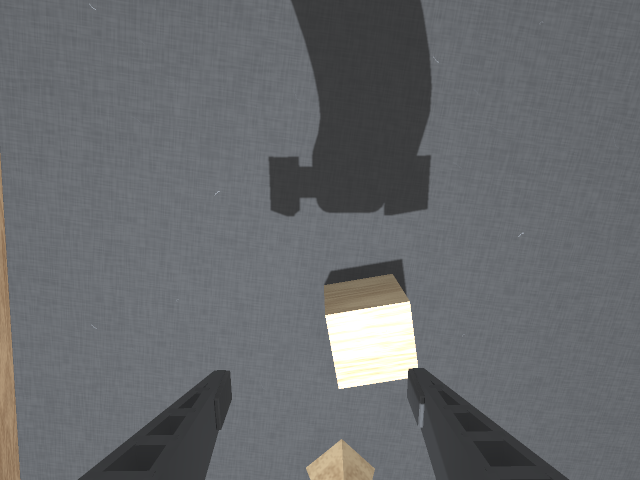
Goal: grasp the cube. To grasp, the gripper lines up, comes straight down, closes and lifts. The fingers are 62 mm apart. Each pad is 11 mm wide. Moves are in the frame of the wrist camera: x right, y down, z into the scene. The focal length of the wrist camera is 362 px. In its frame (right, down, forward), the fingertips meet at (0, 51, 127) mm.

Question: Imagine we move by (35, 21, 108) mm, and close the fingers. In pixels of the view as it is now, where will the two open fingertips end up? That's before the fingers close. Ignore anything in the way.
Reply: (325, 350) and (420, 349)

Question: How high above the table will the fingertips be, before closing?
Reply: 61 mm

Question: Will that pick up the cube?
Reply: No.

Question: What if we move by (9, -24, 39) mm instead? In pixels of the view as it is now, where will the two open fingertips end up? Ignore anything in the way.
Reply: (271, 297) and (405, 296)

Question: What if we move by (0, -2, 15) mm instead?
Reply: (240, 364) and (398, 362)

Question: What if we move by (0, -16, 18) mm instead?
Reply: (242, 327) and (396, 326)

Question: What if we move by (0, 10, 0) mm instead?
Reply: (231, 411) and (407, 409)

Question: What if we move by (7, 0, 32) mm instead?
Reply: (264, 355) and (404, 353)

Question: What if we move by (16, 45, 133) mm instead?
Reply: (298, 373) and (384, 372)

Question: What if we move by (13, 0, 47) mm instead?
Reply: (282, 345) and (410, 344)
